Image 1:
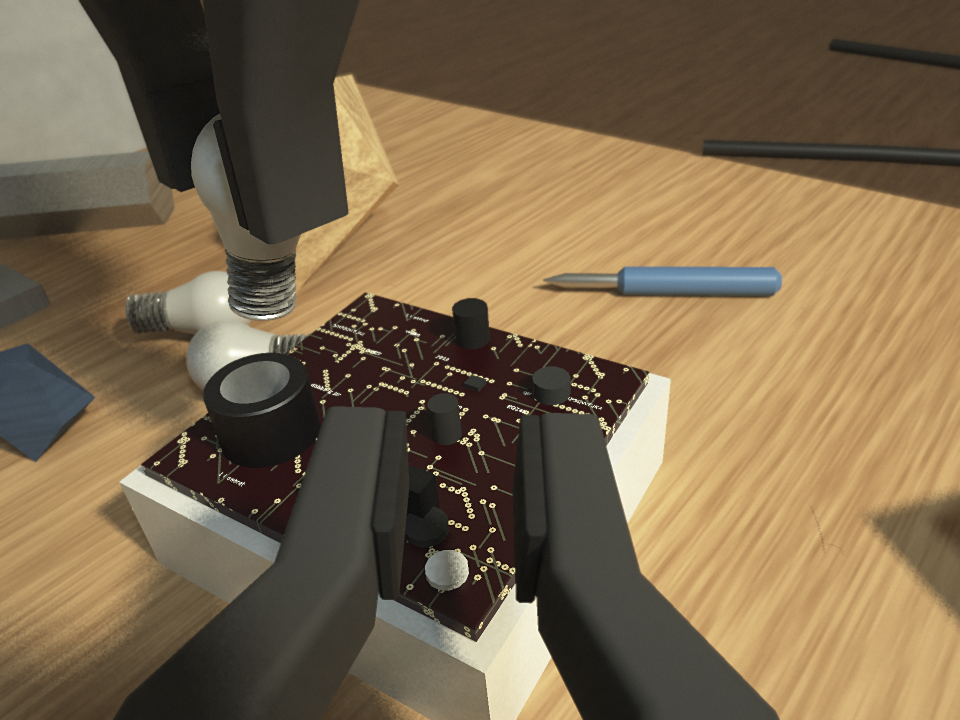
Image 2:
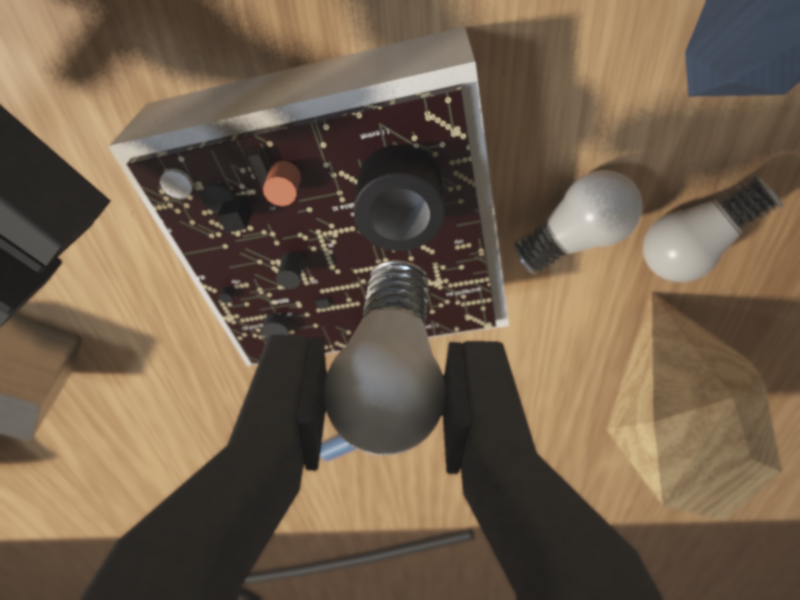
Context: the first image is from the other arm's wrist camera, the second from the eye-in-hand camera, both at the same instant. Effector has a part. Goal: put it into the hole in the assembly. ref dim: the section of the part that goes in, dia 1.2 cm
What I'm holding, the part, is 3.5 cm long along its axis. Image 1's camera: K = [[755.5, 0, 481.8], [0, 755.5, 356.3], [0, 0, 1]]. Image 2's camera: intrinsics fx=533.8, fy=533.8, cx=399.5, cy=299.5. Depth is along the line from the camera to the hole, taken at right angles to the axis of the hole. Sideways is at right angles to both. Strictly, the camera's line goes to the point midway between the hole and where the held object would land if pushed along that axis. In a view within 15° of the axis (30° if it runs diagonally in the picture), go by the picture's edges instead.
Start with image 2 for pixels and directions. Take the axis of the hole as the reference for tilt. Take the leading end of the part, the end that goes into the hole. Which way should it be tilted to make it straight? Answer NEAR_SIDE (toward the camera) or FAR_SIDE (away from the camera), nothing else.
FAR_SIDE
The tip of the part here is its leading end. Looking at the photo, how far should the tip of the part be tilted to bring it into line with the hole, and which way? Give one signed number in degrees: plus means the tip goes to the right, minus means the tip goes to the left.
-5.4°
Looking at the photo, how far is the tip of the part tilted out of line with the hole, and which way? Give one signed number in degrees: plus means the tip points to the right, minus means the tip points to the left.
5.4°
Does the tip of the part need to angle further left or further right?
Further left
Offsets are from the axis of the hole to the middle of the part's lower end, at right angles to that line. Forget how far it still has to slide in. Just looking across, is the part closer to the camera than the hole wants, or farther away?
farther away
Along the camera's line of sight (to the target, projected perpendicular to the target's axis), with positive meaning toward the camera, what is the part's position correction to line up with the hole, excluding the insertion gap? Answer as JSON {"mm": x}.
{"mm": 6}
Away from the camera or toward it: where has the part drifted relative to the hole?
Away from it
